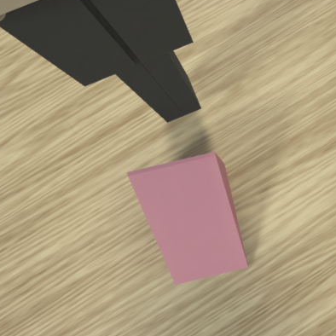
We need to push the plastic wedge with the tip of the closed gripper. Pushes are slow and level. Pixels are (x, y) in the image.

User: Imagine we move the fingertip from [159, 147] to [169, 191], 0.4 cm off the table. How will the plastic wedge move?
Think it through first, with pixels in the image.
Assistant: In the image, it goes mostly down.
The center of mass is at [192, 207]. Projected to the push's height, it's at [196, 208].
The push's line passes left of the center of mass.
Pushing down, left of the center of mass, turns it counterclockwise.
Answer: It slides, and turns counterclockwise by about 15° (seen from above).
